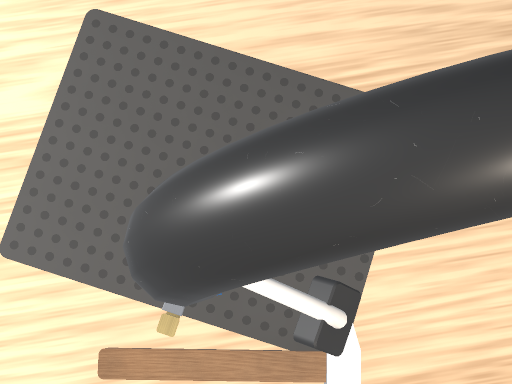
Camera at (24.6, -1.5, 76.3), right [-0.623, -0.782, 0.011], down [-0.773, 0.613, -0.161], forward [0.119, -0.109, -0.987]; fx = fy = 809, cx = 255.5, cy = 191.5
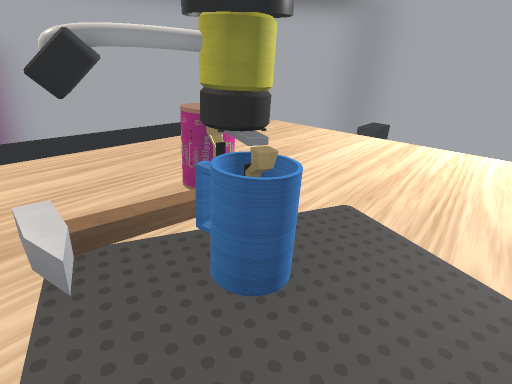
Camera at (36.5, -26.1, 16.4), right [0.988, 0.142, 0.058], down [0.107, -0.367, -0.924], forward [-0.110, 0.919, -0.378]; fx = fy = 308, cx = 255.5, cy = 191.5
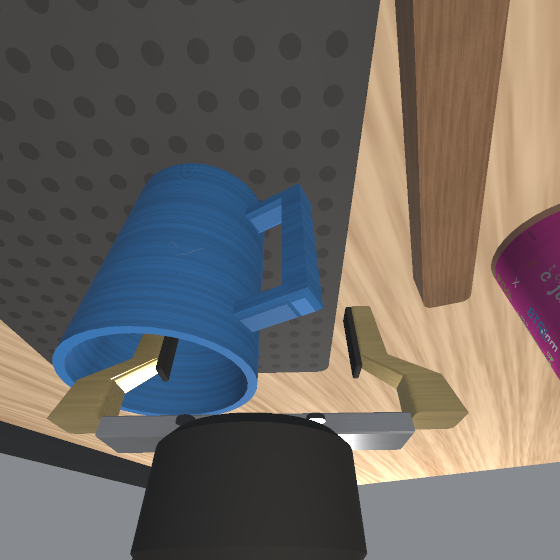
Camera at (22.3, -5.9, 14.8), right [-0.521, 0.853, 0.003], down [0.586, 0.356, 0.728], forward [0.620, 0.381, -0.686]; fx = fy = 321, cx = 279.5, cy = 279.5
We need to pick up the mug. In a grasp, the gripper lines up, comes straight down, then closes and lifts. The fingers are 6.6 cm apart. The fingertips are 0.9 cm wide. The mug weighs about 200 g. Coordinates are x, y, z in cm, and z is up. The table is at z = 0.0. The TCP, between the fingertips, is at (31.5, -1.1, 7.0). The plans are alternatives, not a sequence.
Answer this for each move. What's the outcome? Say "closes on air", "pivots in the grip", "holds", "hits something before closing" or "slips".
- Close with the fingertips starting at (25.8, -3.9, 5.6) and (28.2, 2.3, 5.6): closes on air
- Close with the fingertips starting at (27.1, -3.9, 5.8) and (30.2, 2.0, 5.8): holds
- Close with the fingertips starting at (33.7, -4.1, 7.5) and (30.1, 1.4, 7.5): holds
